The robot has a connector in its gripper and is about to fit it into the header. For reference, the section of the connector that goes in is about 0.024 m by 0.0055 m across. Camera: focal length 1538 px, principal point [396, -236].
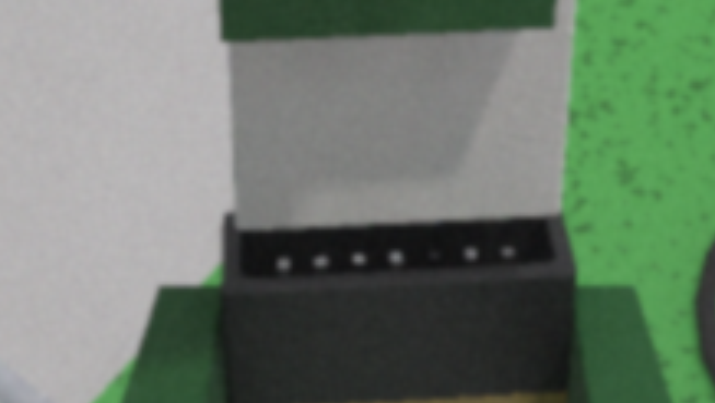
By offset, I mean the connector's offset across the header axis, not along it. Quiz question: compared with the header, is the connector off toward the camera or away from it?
Toward it
